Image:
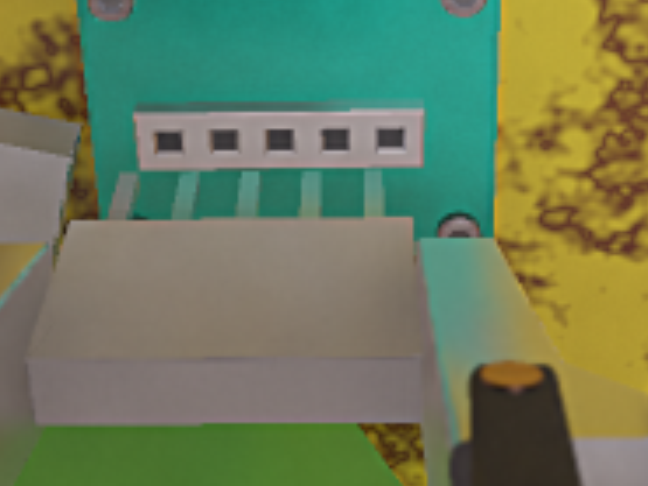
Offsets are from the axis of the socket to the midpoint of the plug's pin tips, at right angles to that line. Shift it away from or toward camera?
Away

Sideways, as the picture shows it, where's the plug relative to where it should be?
Too far left

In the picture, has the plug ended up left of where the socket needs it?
Yes
